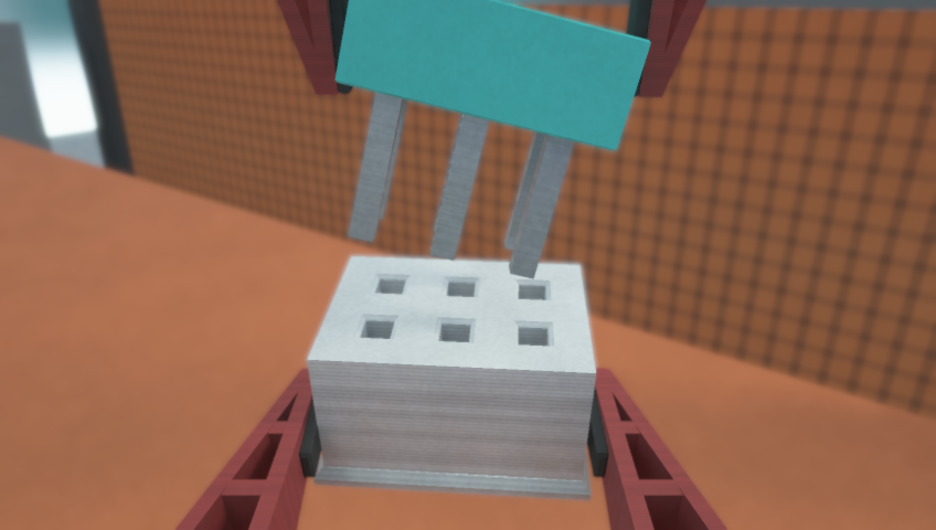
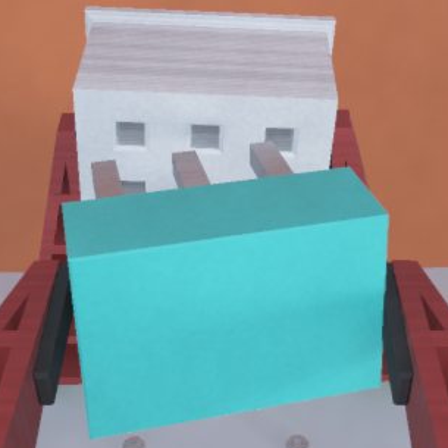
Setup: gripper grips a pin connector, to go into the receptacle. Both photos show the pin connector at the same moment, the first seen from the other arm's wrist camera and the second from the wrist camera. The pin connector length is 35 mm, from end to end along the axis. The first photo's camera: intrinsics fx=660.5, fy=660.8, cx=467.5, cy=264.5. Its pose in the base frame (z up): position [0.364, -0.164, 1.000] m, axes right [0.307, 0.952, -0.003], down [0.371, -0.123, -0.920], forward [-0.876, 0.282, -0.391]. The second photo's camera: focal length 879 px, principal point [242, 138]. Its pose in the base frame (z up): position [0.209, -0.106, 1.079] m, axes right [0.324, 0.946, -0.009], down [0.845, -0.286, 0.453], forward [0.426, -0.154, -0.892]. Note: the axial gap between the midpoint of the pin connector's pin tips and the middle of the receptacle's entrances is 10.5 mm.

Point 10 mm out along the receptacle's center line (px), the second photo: [201, 208]
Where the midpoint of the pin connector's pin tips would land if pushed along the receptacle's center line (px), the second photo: [189, 156]
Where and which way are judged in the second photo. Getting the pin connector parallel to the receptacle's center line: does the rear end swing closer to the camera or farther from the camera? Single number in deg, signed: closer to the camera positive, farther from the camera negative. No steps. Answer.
-13
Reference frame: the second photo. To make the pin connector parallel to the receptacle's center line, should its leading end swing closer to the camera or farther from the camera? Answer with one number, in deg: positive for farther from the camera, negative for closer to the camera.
-13
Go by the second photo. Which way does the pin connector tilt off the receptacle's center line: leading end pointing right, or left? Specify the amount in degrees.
12° left
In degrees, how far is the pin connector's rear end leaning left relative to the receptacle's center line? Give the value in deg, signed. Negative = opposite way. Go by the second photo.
-12
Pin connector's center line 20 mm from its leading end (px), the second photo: [211, 263]
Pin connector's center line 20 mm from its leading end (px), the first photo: [474, 114]
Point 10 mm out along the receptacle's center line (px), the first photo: [457, 253]
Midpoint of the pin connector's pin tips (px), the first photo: [443, 242]
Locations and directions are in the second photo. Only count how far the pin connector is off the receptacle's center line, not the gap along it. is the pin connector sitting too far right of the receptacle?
no
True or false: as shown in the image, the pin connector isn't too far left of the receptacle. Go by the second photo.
False
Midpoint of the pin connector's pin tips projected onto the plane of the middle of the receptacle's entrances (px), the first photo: [444, 298]
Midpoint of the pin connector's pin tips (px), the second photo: [185, 197]
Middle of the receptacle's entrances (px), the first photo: [458, 307]
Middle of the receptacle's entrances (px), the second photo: [203, 169]
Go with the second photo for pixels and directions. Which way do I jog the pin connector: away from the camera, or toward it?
away
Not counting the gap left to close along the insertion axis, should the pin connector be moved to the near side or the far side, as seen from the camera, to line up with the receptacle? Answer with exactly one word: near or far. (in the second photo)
far
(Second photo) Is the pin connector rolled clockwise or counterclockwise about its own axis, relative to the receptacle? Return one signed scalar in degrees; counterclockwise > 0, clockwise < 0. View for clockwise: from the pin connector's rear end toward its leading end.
3
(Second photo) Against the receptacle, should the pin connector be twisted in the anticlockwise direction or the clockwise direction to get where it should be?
clockwise
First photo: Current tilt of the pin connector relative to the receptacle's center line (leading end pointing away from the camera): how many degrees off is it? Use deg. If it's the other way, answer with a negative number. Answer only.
-12
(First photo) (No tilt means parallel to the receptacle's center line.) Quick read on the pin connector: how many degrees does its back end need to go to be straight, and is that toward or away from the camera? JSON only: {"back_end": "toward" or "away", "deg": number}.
{"back_end": "toward", "deg": 12}
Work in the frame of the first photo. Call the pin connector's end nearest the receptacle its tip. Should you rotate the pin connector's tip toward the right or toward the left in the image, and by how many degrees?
Toward the right, 14°
